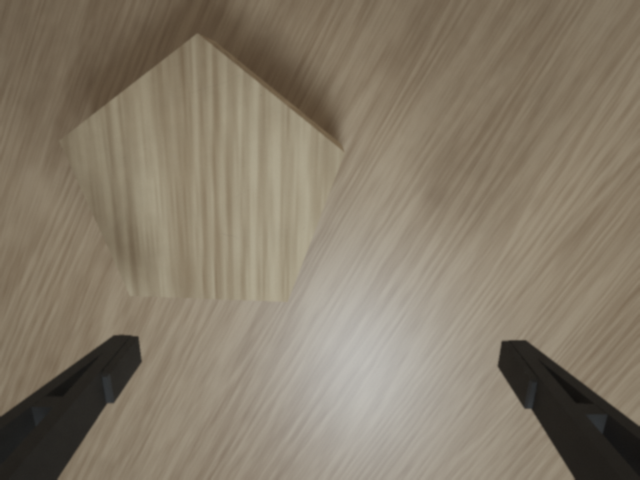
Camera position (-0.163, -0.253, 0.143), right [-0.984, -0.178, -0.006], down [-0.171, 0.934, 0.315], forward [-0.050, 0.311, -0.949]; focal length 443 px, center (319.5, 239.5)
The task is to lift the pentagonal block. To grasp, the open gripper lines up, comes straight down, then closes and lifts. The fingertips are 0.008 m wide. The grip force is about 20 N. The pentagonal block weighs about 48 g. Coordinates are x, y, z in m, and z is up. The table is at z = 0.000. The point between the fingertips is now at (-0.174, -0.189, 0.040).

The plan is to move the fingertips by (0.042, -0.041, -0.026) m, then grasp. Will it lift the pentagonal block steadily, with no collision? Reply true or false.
true

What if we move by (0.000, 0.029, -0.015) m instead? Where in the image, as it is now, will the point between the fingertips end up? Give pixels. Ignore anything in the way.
(303, 402)

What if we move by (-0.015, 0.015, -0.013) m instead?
(359, 377)

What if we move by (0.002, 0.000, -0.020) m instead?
(314, 315)

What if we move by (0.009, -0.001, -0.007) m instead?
(290, 329)

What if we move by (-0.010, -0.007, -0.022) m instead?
(354, 299)

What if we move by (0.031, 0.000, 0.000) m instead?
(205, 332)
